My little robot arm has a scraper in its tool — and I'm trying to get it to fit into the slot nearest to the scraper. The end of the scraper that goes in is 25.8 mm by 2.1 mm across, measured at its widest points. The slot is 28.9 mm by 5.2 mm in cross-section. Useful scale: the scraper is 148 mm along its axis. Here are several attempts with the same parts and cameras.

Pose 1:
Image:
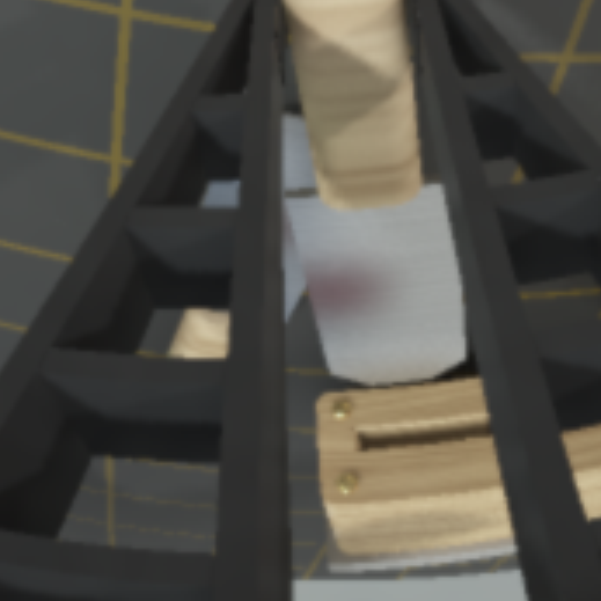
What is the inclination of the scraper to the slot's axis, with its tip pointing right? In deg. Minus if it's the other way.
2
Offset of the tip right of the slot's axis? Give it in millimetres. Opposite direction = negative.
-4
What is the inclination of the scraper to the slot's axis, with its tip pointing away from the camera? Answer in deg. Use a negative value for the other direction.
0
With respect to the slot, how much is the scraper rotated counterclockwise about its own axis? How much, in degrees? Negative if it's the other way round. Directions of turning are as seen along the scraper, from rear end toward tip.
0
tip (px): [400, 380]
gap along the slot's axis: 28 mm

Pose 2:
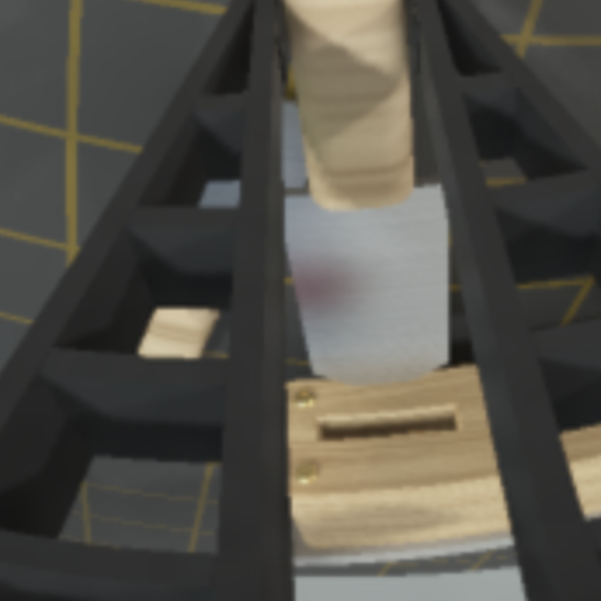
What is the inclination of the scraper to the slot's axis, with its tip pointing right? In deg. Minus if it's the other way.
0
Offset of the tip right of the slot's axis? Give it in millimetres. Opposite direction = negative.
0
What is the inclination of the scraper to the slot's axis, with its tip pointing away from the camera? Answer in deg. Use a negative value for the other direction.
0
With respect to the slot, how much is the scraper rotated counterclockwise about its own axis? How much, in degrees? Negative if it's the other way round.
0
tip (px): [382, 381]
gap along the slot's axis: 23 mm

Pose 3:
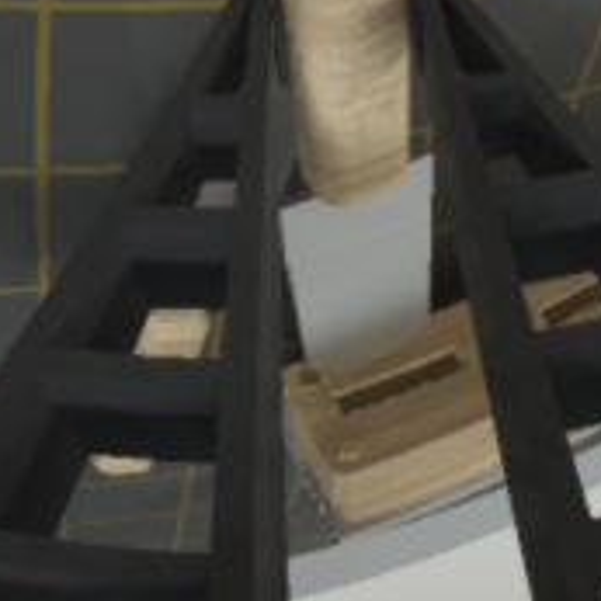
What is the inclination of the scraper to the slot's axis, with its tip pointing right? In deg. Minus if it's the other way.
0
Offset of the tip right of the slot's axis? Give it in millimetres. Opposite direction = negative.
-6
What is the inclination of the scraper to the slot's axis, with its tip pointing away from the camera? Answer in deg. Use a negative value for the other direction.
0
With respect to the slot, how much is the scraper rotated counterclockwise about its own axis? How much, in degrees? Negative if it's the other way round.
2
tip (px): [368, 359]
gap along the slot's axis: 19 mm

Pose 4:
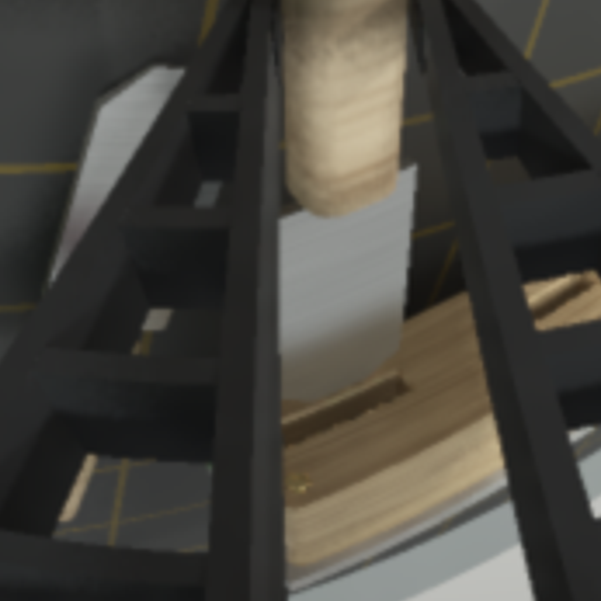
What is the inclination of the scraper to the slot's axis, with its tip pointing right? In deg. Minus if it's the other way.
0
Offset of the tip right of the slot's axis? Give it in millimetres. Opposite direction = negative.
-1
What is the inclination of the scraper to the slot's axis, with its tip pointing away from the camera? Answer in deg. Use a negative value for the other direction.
0
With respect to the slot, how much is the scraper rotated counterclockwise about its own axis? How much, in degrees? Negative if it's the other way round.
0
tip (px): [339, 388]
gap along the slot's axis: 9 mm

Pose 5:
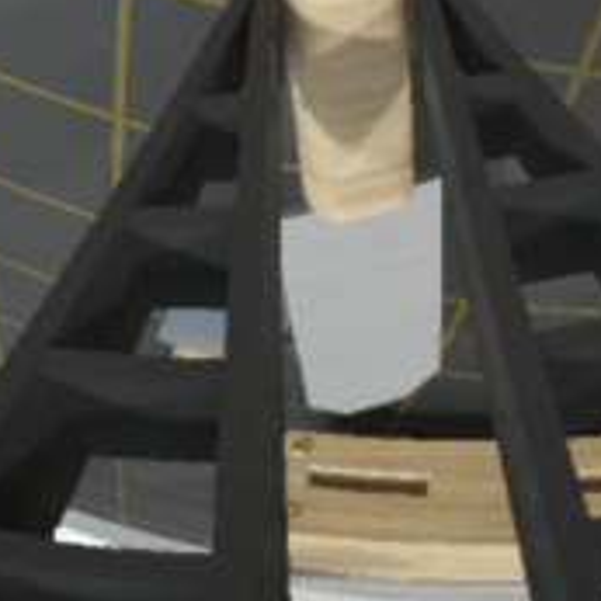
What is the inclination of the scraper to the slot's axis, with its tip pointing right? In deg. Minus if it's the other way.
-1
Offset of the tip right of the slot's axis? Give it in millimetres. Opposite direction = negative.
4
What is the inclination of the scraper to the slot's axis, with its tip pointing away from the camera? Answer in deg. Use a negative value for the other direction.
-5
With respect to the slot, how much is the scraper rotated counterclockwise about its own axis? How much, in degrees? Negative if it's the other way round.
27
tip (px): [375, 403]
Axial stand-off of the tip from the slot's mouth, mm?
Can't tell exactly at this size: probably 56 to 82 mm. A closer look would help.
